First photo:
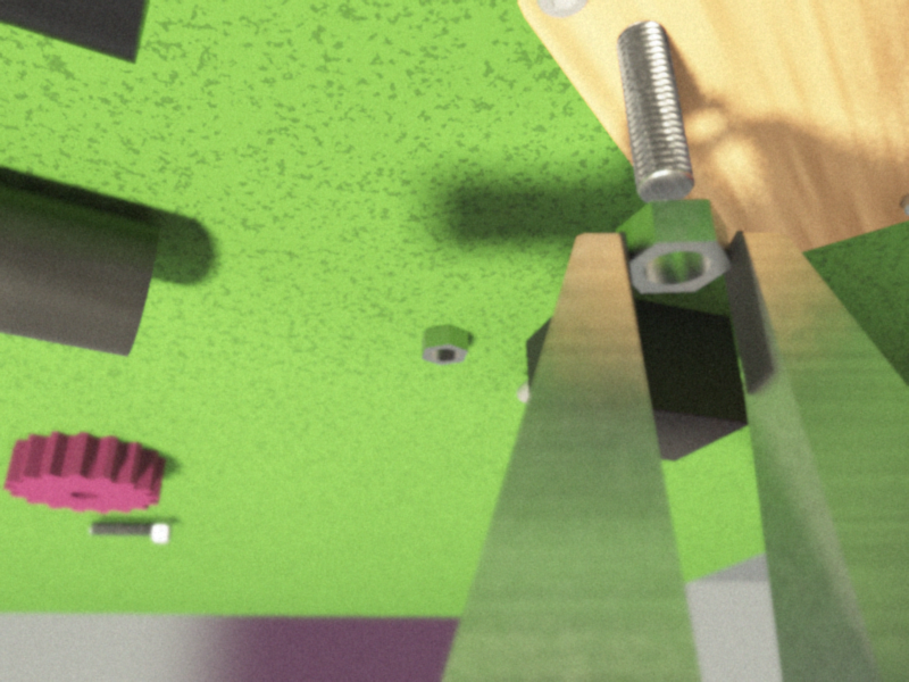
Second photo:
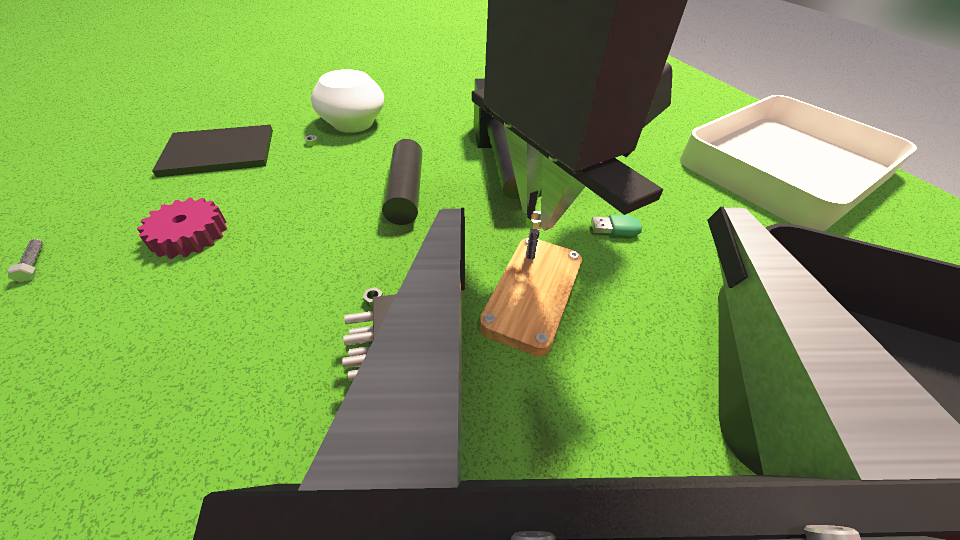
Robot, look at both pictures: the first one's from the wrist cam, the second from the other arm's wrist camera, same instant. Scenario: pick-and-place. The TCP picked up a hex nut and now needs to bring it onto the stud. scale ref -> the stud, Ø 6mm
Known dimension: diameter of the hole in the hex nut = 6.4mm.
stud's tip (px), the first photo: [666, 189]
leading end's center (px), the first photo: [670, 225]
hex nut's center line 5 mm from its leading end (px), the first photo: [676, 267]
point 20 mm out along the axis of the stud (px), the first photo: [695, 363]
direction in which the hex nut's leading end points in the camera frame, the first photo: [0.00, -0.90, 0.43]
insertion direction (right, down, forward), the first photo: [-0.02, -0.89, 0.45]
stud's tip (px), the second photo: [534, 229]
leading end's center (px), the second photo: [535, 223]
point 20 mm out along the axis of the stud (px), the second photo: [540, 201]
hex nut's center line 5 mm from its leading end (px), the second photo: [536, 216]
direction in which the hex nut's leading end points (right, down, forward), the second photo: [-0.02, 0.70, 0.71]
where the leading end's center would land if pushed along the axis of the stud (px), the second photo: [534, 229]
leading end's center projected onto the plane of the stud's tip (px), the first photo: [664, 190]

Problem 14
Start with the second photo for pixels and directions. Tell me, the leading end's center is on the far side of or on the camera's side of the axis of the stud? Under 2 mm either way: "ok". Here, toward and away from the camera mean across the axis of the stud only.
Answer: ok
